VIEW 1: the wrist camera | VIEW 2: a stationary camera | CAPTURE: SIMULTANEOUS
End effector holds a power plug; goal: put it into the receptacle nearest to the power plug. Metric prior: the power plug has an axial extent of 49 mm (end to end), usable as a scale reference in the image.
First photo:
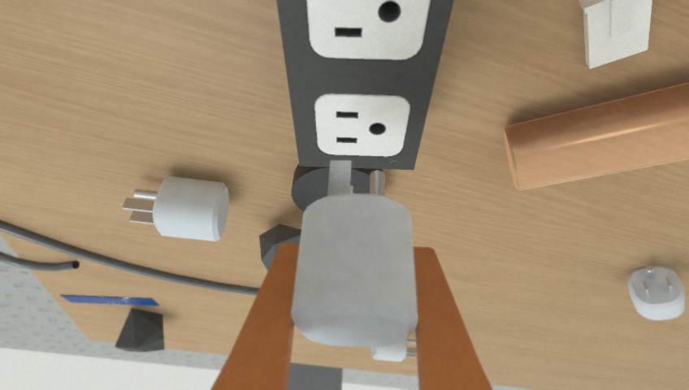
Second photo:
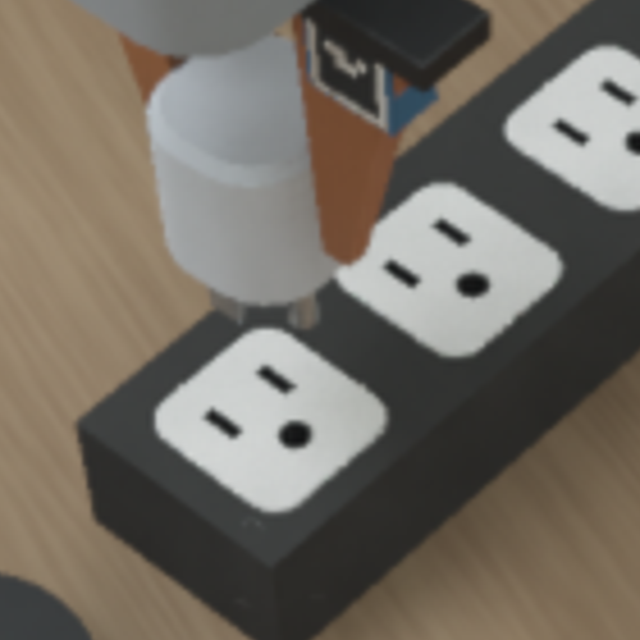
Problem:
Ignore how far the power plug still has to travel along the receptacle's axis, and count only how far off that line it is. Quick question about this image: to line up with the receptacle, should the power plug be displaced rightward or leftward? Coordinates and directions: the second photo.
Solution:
It should be displaced leftward.
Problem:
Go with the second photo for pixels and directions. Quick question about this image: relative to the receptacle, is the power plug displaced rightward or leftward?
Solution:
It's displaced rightward.
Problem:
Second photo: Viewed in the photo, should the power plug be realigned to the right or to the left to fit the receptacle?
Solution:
Left
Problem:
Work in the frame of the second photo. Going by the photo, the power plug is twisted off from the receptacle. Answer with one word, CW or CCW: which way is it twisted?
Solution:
CCW
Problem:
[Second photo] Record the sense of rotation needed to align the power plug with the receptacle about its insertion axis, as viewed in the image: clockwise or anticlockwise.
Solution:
clockwise
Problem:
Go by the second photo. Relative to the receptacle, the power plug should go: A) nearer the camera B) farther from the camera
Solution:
A
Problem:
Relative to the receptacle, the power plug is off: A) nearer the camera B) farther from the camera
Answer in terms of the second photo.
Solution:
B
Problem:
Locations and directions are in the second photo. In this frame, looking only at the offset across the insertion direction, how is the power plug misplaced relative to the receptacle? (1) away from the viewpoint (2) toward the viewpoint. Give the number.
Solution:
1
